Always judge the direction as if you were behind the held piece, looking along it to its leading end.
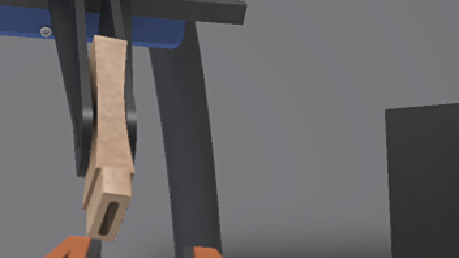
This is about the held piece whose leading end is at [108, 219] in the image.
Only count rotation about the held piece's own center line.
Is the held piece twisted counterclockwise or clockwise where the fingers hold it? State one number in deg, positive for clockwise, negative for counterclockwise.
-7
